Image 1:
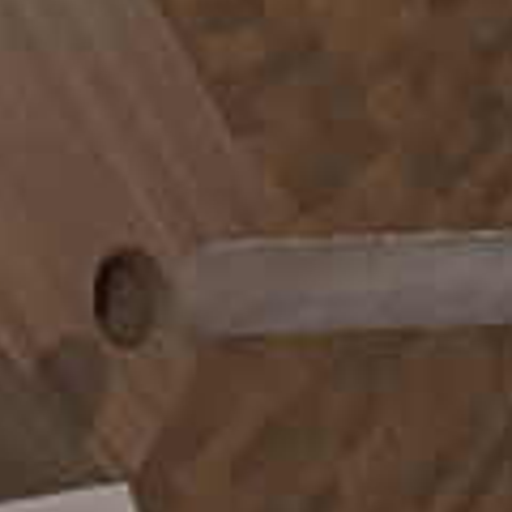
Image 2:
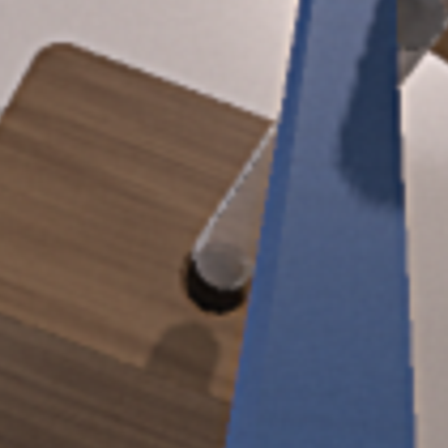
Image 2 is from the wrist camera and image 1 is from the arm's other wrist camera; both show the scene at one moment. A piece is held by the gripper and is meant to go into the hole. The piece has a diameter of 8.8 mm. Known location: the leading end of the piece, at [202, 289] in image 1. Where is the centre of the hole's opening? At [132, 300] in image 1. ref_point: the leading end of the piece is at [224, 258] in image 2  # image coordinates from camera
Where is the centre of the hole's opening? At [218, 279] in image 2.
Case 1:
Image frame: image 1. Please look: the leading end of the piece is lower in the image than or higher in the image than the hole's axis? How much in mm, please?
Lower, 0.2 mm
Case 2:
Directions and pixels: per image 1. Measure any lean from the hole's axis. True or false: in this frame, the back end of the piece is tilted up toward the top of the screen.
False
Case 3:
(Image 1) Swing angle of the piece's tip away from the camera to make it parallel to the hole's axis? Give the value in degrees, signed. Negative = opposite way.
1
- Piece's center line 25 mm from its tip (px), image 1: [453, 278]
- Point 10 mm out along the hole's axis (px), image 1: [228, 282]
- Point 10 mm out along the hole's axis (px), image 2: [229, 247]
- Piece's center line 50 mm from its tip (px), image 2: [337, 100]
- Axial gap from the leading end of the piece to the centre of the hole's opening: 7.7 mm
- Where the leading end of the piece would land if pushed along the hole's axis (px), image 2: [215, 282]
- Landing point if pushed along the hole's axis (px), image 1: [128, 303]
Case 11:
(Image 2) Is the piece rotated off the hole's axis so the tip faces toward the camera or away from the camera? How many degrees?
Away, 4°
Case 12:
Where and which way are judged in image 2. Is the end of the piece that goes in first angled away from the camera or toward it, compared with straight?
away
